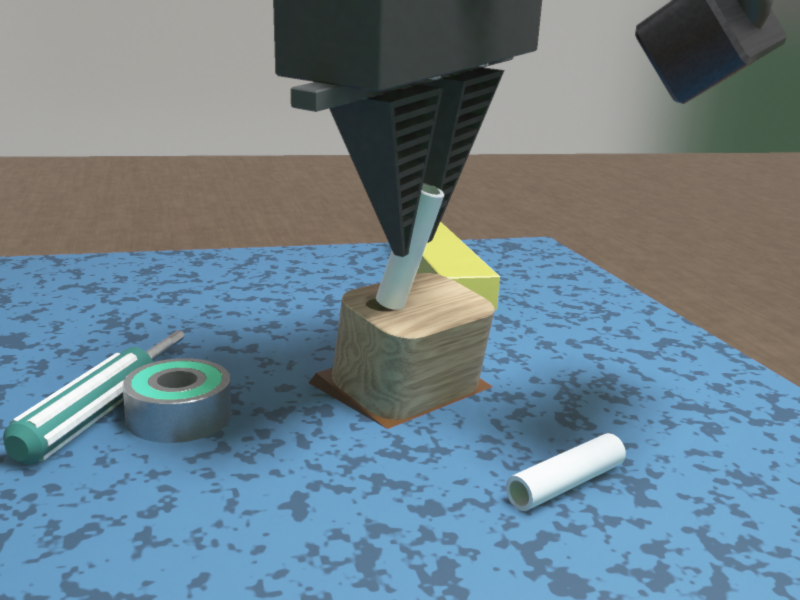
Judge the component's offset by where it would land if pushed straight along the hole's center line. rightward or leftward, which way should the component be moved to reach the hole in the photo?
leftward
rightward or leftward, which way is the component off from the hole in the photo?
rightward
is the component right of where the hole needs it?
yes
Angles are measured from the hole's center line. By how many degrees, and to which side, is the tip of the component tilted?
9° to the left
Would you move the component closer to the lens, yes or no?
No
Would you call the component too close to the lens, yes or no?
Yes
